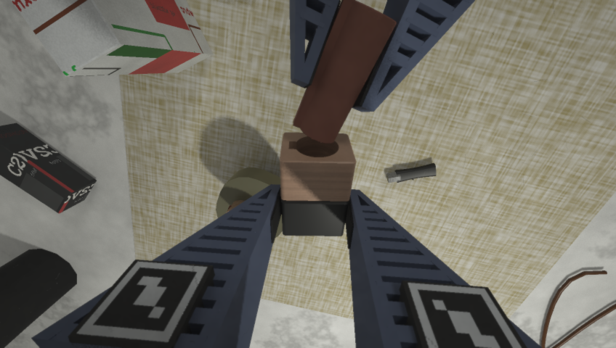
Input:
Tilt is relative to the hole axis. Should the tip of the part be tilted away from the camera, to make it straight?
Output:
Yes
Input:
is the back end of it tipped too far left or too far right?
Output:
right
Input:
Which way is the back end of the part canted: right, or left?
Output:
It's canted right.
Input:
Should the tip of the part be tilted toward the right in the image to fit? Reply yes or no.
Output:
yes
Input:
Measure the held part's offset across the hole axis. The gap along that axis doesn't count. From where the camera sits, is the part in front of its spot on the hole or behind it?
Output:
behind
